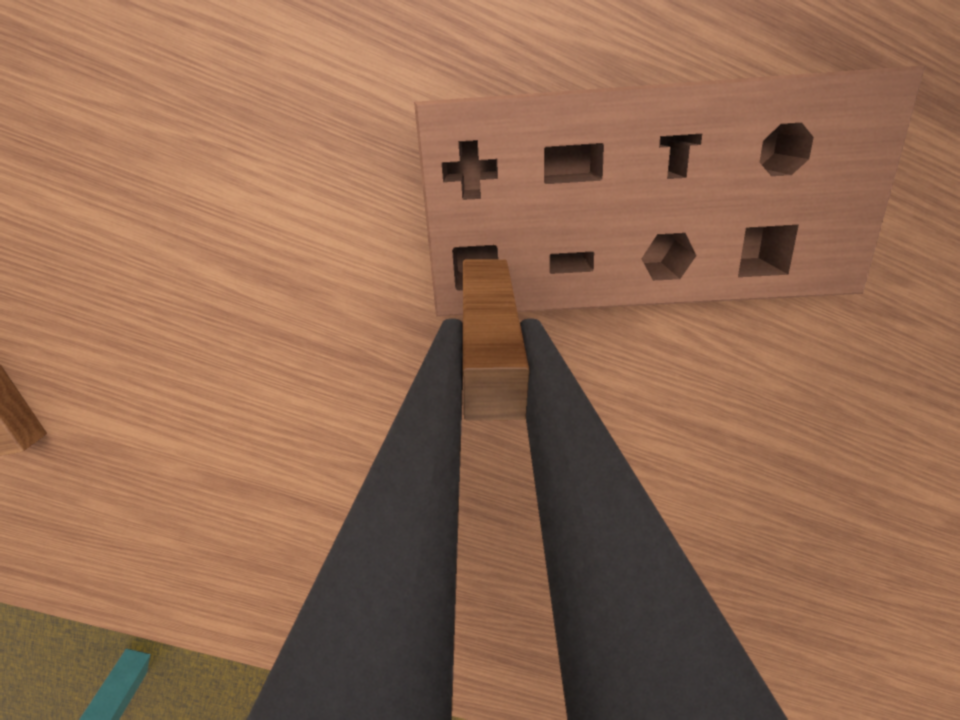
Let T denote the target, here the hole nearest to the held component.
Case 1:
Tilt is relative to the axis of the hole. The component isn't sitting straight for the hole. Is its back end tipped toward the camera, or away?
Away

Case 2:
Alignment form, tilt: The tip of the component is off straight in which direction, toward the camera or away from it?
The tip is off straight by 5° toward the camera.

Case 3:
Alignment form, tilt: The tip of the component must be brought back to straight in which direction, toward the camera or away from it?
The tip must be brought back 5° away from the camera.

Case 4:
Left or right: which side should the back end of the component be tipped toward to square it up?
Left

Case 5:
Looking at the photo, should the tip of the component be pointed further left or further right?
It should be pointed further right.

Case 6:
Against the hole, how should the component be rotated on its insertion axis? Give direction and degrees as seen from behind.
Anticlockwise 4°

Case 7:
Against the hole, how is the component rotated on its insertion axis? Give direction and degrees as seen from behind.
Clockwise 4°

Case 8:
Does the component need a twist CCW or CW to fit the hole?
It needs a 4° twist CCW.

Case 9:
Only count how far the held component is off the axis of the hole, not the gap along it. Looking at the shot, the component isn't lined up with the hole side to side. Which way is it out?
Right

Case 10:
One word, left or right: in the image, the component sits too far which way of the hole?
right

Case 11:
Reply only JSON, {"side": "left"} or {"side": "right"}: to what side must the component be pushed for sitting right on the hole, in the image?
{"side": "left"}

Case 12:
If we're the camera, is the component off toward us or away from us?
away from us

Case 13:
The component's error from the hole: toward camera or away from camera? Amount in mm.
Away from camera, 3.2 mm.
